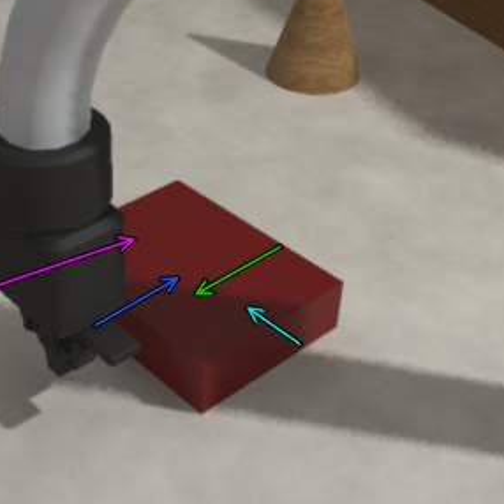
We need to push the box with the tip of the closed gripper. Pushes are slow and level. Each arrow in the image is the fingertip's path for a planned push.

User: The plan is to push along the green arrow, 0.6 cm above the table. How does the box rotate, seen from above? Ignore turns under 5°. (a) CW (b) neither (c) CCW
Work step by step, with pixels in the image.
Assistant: The push goes from (280, 246) to (196, 293).
In the image, it goes mostly left.
The center of mass is at (188, 284). Projected to the push's height, it's at (187, 298).
The push's line passes through the center of mass.
Pushing left, through the center of mass, slides it with almost no turn.
Answer: b
